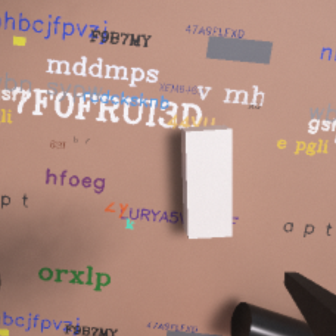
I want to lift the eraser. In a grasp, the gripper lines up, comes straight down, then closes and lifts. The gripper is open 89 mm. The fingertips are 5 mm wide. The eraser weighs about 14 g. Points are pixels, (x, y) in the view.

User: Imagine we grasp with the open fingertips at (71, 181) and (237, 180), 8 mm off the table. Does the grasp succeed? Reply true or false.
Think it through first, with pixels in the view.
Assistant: Way in: clear.
The fingers overlap it by 5 mm from their tips.
Width at the pads: 23 mm
Once gripped, the pads press on it head-on.
Weight: about 14 g
Center of mass: (206, 181), 1 mm horizontally from the middle of where it's gripped
The pads can hold that.
Answer: true
